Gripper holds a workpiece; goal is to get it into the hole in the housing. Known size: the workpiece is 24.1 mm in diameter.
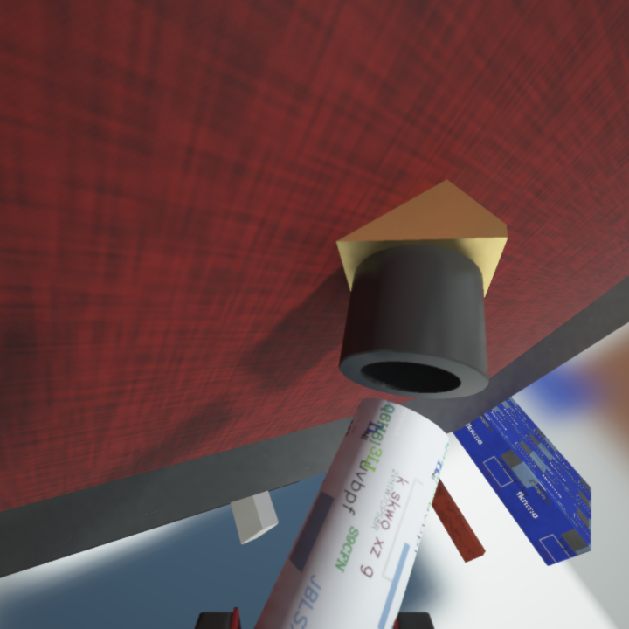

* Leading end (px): (402, 423)
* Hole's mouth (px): (408, 378)
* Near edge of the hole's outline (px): (409, 362)
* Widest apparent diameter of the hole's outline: 102 px
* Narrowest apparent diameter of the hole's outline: 30 px
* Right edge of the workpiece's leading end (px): (449, 443)
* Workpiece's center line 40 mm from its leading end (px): (334, 597)
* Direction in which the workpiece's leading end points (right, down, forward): [0.48, -0.75, 0.45]
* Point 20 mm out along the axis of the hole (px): (403, 454)
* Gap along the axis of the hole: 12.3 mm
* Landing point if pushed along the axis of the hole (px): (405, 378)

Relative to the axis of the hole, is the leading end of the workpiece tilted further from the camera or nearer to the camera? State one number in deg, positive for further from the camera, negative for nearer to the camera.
7.9

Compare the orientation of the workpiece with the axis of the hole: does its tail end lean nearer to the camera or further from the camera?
Nearer

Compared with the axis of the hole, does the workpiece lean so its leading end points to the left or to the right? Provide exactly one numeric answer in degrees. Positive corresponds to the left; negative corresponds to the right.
-16.2
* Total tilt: 18.0 deg
